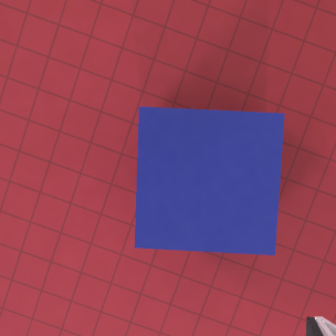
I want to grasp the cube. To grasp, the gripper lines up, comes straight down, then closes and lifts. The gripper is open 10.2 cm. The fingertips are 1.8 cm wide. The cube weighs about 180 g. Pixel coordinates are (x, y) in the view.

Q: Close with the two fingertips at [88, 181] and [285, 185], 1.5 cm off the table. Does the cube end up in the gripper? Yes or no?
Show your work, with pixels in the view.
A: Way in: clear.
The fingers overlap it by 4.4 cm from their tips.
Width at the pads: 5.8 cm
Once gripped, the pads press on it head-on.
Weight: about 180 g
Center of mass: [208, 173], 0.7 cm horizontally from the middle of where it's gripped
The pads can hold that.
Answer: Yes
